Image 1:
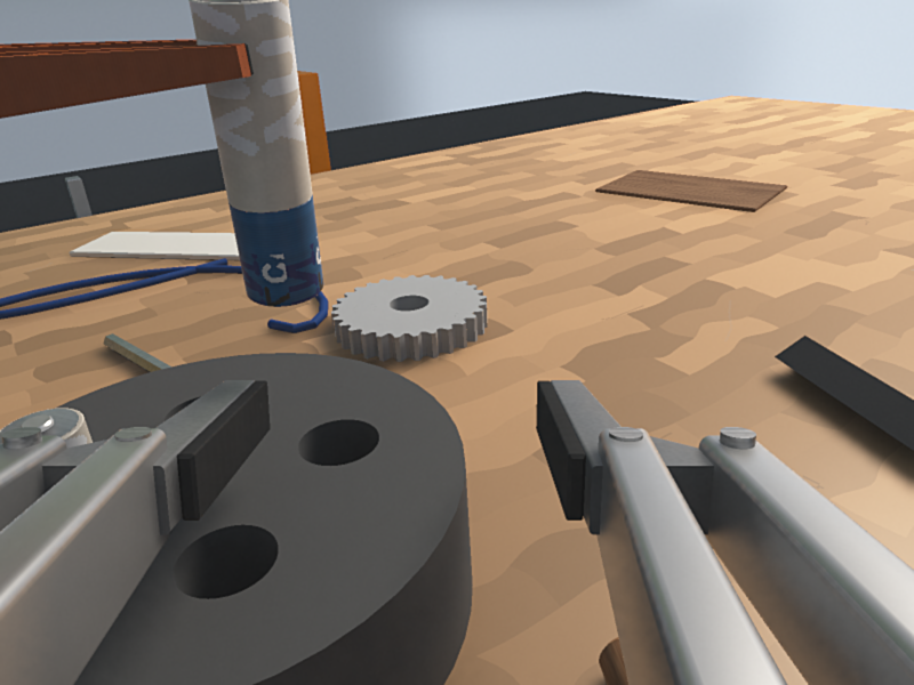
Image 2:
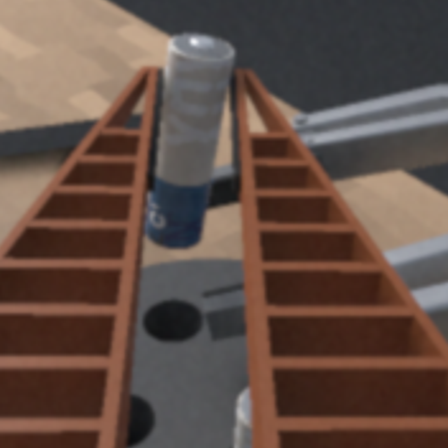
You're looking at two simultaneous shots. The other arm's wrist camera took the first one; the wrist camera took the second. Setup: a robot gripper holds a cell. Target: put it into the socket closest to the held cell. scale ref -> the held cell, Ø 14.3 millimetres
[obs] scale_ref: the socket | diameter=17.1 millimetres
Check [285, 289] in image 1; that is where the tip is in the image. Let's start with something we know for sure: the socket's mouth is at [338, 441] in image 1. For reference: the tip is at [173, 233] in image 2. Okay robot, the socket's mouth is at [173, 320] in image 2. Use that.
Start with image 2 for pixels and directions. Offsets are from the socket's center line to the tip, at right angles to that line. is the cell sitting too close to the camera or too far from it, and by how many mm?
too close to the camera, 6 mm
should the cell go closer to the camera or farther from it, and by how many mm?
farther from the camera, 6 mm
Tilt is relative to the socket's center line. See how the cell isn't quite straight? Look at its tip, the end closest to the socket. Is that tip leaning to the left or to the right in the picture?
Left
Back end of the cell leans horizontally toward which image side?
Right
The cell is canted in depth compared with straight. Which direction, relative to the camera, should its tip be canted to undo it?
Away from the camera
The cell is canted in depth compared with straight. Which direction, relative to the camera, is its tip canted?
Toward the camera
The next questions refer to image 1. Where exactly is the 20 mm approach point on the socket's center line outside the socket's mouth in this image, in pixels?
[325, 357]
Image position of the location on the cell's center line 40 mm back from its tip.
[249, 65]
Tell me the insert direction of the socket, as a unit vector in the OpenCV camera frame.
[0.05, 0.89, 0.44]
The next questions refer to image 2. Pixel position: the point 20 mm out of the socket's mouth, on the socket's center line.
[173, 265]
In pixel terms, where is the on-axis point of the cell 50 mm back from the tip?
[202, 45]
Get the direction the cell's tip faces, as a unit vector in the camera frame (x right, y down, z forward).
[-0.17, 0.85, 0.49]
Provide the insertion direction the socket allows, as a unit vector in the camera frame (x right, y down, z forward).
[-0.06, 0.83, 0.55]
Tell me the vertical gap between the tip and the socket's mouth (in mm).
35 mm
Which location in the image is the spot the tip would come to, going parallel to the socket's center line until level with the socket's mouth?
[173, 335]
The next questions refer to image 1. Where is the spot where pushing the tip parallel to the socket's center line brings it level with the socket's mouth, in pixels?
[312, 442]
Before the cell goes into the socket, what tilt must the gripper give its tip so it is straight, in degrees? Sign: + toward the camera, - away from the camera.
+8°
